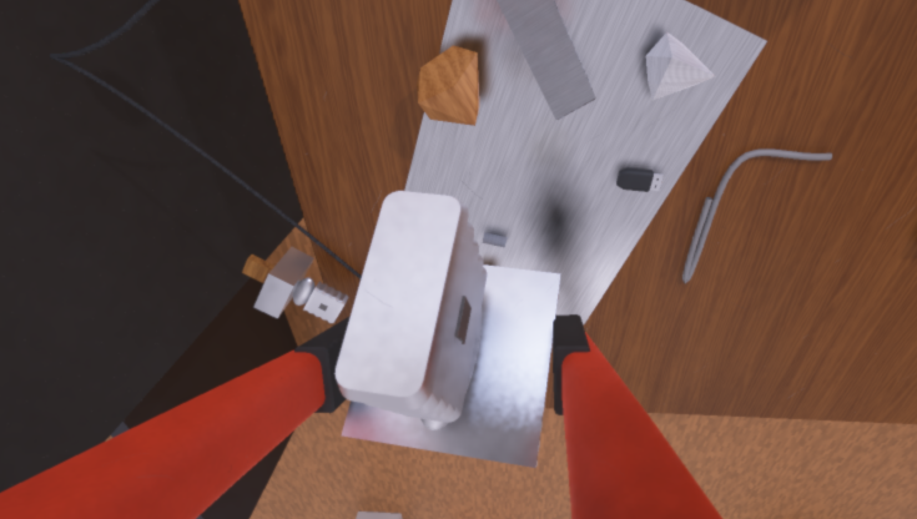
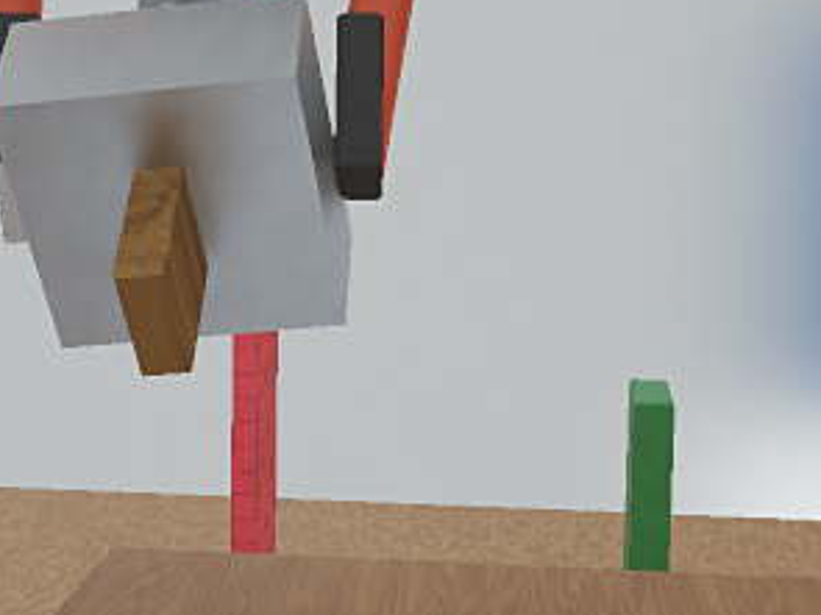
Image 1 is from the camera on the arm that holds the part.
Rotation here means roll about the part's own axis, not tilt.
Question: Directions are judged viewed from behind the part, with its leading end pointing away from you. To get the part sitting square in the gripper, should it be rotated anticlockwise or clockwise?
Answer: anticlockwise
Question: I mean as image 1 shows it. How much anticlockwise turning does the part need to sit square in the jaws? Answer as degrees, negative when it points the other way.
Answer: 8
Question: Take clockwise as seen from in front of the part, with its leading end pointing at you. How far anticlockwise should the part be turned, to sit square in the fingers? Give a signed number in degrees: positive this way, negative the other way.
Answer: -8
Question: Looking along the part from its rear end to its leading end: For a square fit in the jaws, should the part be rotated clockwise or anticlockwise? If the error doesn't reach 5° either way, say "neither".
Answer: anticlockwise
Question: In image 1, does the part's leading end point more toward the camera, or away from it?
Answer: away
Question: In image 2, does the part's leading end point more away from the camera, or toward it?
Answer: toward
